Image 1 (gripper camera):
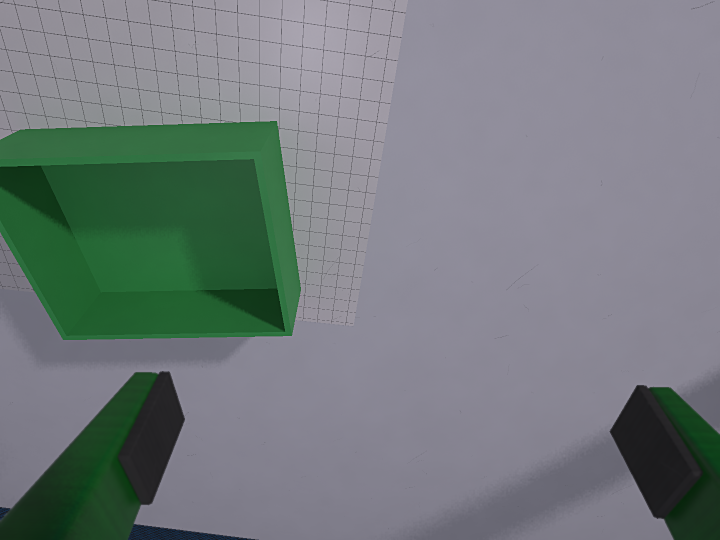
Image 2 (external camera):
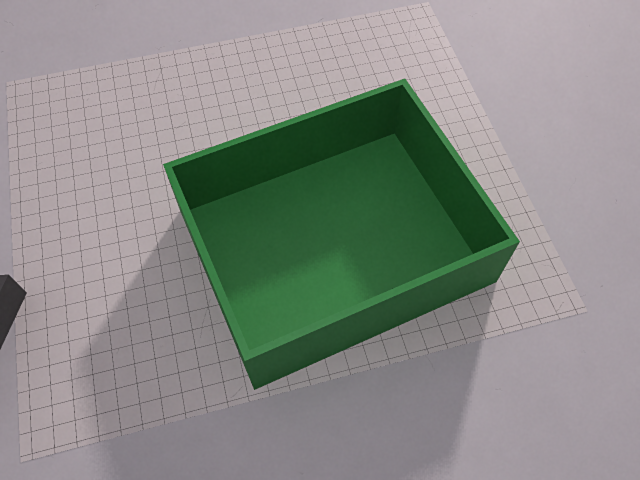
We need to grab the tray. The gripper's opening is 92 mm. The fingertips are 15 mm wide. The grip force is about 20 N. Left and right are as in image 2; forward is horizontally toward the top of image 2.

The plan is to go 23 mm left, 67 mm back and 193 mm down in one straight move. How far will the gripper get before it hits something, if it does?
All the way
